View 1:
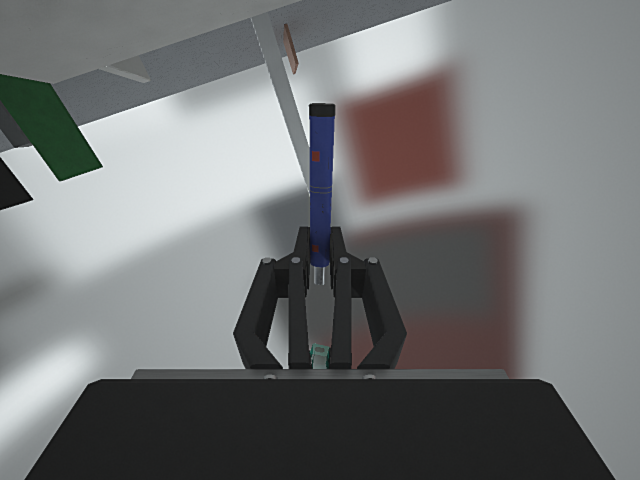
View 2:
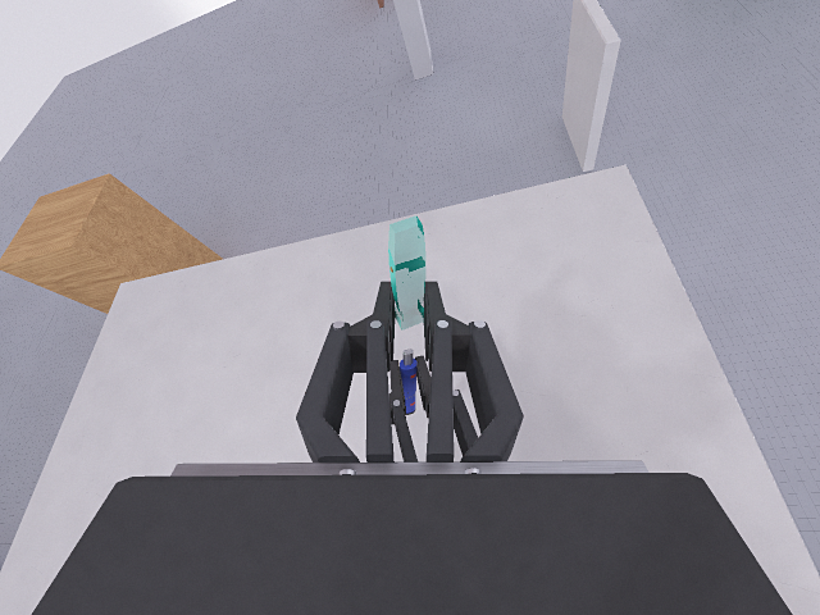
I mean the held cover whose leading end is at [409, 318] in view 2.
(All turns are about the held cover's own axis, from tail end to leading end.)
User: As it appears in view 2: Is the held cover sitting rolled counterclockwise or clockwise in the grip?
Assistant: Counterclockwise

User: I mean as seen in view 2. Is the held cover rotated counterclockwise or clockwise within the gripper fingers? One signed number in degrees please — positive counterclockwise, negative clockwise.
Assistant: 24

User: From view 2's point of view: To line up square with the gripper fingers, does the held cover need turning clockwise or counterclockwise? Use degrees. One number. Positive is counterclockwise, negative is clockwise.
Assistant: -24
